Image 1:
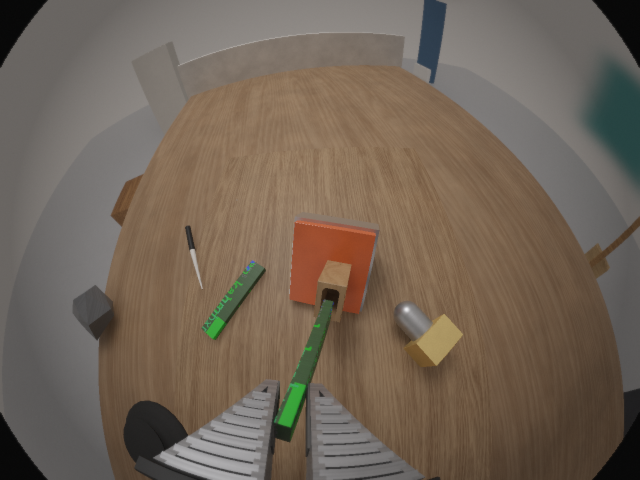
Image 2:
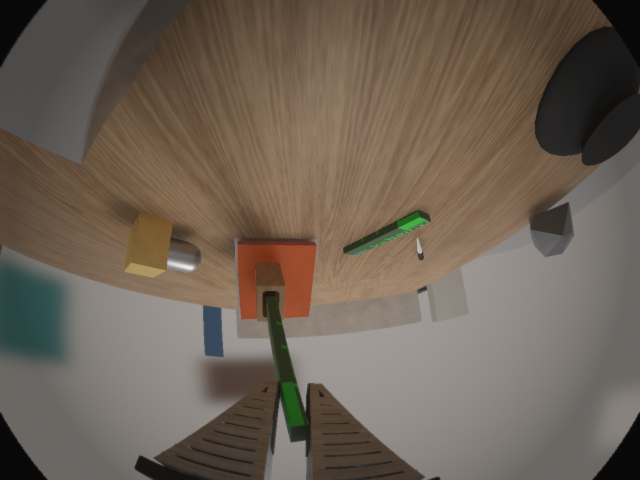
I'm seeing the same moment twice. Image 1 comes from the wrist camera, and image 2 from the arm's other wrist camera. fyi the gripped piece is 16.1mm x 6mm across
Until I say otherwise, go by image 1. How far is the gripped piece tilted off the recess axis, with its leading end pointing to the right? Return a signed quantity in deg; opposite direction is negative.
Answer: 0
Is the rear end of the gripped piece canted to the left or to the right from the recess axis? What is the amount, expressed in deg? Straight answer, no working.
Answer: 0°
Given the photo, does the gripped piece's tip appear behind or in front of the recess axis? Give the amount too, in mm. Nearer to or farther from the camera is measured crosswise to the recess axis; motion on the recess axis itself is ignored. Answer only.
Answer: Behind, 2.2 mm
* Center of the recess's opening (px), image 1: [329, 302]
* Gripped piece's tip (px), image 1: [327, 311]
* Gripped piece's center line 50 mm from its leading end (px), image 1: [305, 373]
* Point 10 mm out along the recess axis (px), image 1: [326, 311]
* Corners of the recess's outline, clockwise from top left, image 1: [322, 287], [340, 290], [335, 317], [319, 314]
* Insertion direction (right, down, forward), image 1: [0.21, -0.29, 0.93]
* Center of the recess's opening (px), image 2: [270, 304]
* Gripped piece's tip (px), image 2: [271, 307]
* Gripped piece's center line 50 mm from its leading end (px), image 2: [283, 371]
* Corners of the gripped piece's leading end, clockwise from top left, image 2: [266, 296], [276, 296], [276, 317], [266, 317]
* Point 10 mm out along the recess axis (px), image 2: [272, 314]
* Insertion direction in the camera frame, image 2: [-0.27, -0.32, 0.91]
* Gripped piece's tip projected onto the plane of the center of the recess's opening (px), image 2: [270, 301]
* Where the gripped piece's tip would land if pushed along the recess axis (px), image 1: [328, 305]
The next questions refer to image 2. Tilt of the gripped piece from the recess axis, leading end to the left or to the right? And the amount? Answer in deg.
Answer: 0°
